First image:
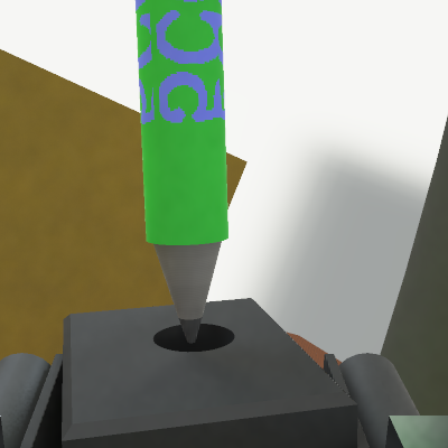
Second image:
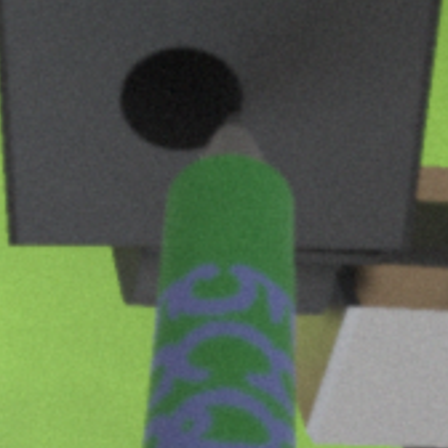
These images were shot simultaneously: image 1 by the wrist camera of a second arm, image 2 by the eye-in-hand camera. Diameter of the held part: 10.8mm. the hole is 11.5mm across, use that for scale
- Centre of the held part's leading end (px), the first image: (191, 341)
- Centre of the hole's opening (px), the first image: (193, 336)
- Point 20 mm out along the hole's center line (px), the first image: (189, 196)
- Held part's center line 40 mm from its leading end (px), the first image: (179, 33)
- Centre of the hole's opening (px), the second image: (181, 100)
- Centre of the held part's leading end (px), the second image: (233, 118)
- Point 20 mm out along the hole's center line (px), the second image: (181, 229)
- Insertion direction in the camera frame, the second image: [-0.01, -0.60, 0.80]
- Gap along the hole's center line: 1.1 mm
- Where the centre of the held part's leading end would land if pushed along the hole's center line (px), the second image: (233, 112)
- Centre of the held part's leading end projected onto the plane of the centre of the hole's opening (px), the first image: (191, 349)

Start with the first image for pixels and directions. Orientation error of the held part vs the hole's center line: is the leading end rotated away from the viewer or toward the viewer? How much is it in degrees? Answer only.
Toward, 3°

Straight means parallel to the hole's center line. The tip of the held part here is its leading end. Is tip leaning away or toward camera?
toward

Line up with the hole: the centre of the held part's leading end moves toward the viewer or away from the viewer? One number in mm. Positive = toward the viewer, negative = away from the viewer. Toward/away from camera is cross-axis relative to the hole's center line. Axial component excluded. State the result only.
-5.0

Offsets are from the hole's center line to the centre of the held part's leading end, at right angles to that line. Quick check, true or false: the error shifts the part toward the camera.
True
